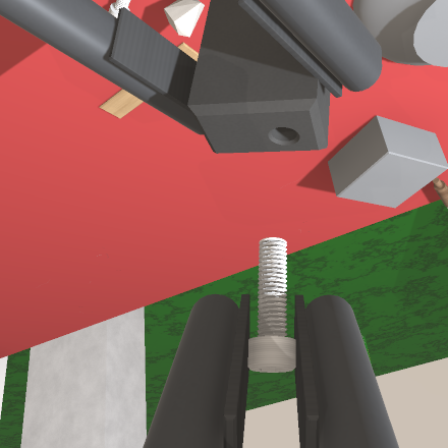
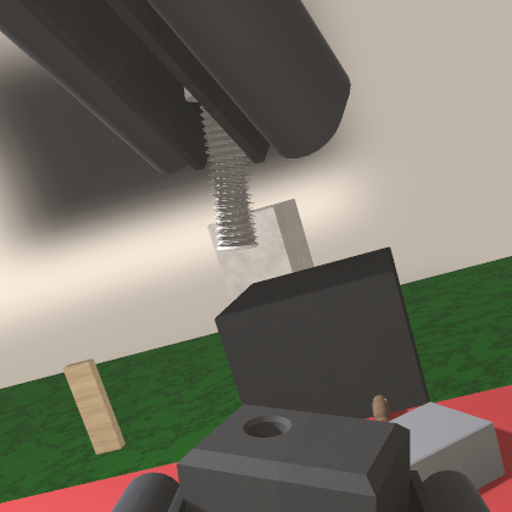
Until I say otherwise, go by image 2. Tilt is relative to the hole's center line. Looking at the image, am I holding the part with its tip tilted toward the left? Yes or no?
No
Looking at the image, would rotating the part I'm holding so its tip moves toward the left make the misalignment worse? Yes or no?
No
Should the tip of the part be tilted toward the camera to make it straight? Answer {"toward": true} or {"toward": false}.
{"toward": false}
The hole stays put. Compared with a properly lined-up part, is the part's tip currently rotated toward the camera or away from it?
The tip is rotated 5° toward the camera.
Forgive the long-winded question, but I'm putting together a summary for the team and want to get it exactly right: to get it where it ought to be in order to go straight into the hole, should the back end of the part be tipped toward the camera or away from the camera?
Toward
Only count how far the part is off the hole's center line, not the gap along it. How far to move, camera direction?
3 mm away from the camera.
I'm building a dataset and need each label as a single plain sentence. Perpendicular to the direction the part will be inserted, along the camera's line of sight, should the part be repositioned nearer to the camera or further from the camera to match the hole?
It should be repositioned further from the camera.
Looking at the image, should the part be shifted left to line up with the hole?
No
